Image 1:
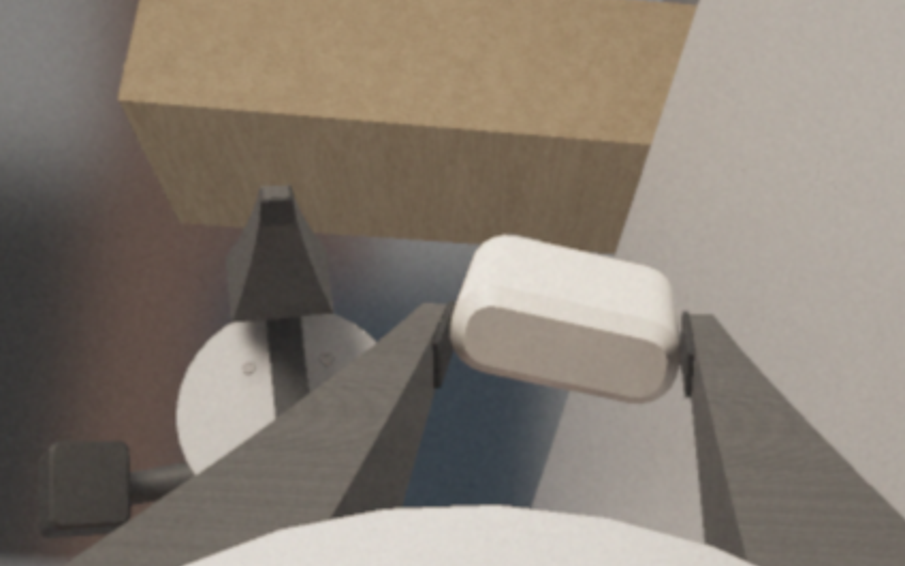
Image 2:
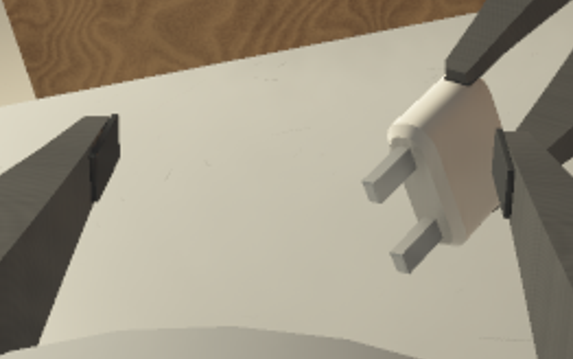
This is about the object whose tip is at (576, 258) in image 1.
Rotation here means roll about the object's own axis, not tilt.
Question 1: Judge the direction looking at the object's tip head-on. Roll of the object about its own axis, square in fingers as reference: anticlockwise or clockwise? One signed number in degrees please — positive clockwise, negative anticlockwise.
-11.3

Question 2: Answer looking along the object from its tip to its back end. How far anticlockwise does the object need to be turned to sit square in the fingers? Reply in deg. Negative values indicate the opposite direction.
-11.3
